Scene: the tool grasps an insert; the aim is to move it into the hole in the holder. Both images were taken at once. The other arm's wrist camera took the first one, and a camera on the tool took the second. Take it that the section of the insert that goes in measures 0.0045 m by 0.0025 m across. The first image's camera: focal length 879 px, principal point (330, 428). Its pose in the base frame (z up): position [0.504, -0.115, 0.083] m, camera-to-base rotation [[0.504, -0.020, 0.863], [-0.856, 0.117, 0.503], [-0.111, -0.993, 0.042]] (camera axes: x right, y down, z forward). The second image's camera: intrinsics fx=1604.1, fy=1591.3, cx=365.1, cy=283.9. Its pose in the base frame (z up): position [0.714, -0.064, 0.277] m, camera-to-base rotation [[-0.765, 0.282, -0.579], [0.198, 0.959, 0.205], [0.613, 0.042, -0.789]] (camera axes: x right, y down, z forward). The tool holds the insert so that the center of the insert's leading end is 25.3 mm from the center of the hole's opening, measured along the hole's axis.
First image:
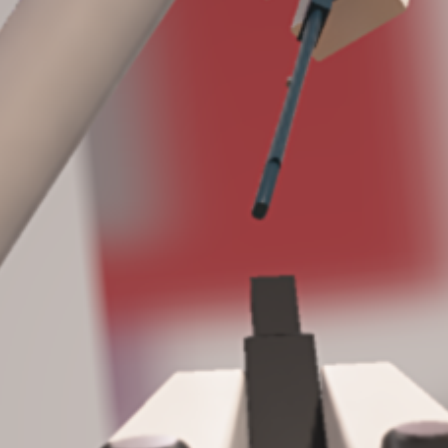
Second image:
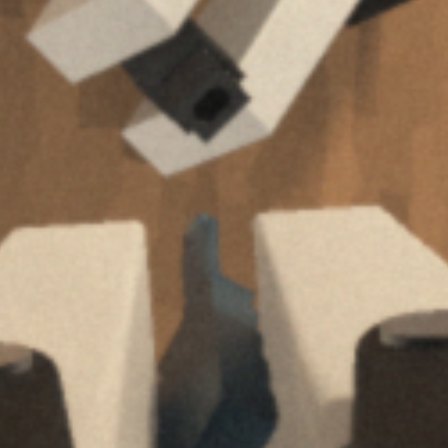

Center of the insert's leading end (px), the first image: (259, 210)
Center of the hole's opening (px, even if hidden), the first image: (272, 294)
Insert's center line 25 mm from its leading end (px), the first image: (289, 109)
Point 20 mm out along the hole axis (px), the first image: (262, 189)
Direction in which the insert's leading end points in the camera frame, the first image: [-0.17, 0.85, -0.50]
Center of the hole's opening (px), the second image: (212, 105)
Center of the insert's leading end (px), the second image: (198, 232)
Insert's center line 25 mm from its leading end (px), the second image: (201, 273)
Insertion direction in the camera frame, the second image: [-0.30, -0.37, 0.88]
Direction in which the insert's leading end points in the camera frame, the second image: [-0.11, -0.19, 0.97]
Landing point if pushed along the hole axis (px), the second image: (155, 163)
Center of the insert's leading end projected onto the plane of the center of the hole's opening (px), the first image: (271, 336)
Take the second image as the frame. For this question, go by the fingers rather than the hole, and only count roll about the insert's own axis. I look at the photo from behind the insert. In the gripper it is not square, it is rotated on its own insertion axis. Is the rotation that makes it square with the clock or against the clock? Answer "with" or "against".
against
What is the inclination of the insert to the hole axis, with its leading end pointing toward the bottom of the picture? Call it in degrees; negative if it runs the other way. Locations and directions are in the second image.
11
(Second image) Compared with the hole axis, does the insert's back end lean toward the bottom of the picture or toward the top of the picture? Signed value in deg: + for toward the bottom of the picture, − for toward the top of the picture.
-11
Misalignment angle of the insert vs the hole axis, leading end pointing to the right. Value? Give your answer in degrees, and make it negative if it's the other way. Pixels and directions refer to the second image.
11
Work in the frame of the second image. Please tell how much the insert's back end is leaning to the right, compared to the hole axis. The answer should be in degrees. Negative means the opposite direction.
-11
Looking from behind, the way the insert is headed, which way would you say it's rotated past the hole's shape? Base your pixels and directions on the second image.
Counterclockwise.
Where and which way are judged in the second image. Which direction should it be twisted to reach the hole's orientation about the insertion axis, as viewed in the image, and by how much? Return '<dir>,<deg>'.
clockwise,16
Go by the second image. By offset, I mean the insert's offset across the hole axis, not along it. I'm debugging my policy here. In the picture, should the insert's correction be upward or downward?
Upward
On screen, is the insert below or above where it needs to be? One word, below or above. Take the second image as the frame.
below
